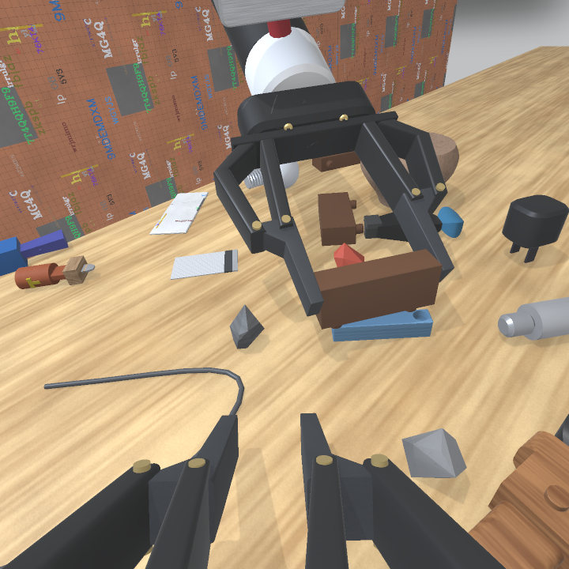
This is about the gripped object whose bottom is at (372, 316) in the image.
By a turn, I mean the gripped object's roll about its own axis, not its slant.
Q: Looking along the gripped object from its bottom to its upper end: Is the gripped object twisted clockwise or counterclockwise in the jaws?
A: Counterclockwise
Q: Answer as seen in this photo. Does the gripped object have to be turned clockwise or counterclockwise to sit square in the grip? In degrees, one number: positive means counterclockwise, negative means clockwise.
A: 4
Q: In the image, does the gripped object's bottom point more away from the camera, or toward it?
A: Away
